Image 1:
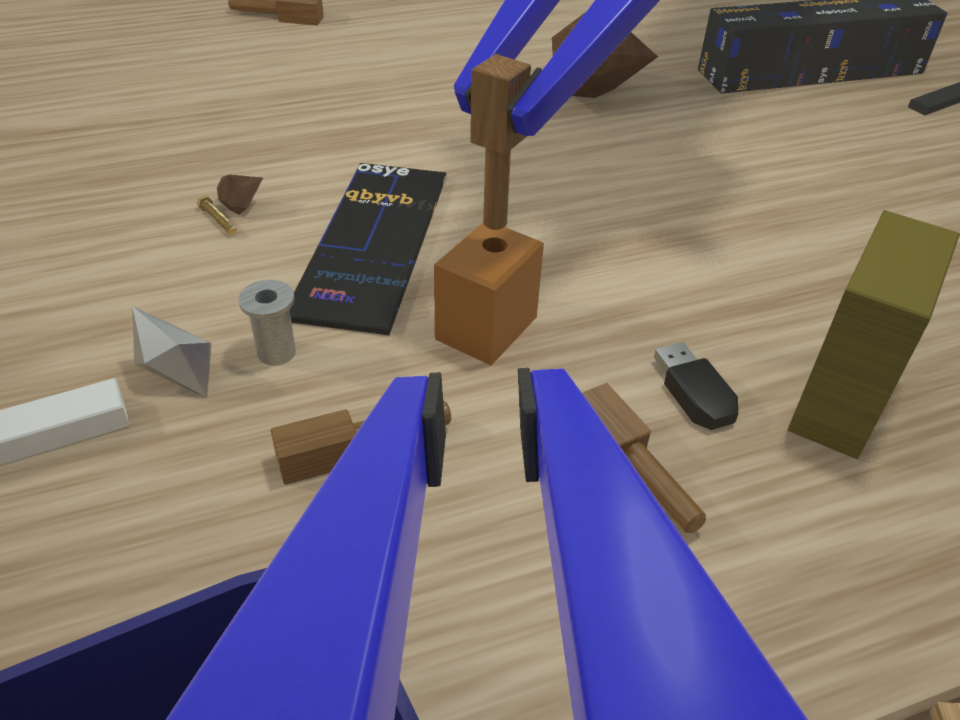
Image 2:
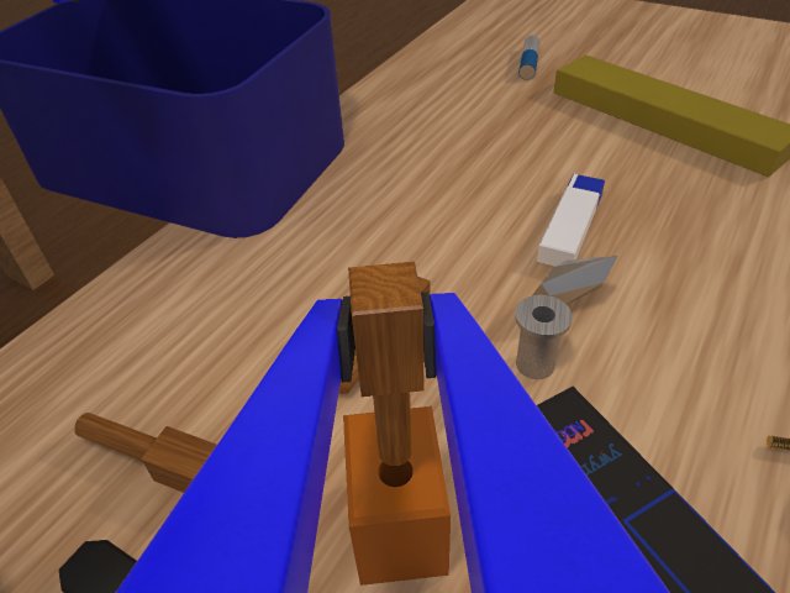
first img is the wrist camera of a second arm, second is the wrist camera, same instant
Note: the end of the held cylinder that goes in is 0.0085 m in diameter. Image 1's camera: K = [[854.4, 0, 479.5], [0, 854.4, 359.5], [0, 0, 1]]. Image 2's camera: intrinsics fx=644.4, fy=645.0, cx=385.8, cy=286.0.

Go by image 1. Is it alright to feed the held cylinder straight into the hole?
Yes. It's lined up and straight, so guide it straight in.
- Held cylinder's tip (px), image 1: [495, 224]
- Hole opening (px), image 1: [494, 244]
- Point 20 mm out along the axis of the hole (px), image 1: [497, 197]
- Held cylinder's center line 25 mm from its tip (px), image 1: [497, 162]
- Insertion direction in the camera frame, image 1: [-0.03, 0.72, 0.69]
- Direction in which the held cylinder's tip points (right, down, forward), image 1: [-0.02, 0.73, 0.69]
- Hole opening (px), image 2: [395, 471]
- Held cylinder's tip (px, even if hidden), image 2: [395, 453]
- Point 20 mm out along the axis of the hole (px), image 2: [392, 427]
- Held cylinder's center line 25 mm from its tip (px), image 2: [391, 392]
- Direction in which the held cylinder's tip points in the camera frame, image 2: [0.05, 0.72, 0.69]
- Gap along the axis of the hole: 8.7 mm
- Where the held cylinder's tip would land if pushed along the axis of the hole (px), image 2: [396, 471]
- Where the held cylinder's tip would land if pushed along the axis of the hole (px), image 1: [494, 244]
